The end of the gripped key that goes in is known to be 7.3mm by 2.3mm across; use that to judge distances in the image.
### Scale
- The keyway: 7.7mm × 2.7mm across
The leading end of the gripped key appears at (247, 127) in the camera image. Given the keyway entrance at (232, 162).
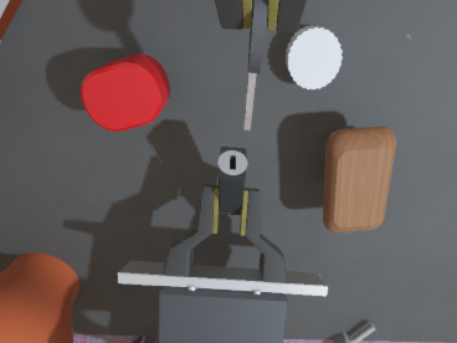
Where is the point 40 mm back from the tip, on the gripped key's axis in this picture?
(256, 28)
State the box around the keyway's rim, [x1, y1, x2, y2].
[229, 155, 236, 170]
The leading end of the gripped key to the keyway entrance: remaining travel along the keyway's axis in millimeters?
24.1 mm
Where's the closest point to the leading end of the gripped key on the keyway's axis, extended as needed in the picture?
(234, 124)
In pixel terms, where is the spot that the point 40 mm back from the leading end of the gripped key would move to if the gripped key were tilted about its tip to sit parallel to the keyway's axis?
(256, 28)
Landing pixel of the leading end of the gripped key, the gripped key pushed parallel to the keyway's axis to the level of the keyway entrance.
(243, 165)
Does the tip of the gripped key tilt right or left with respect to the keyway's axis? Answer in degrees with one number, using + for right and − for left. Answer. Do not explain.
0
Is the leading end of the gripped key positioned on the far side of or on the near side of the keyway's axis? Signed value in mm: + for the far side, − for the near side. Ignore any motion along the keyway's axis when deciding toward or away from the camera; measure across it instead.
-1.1
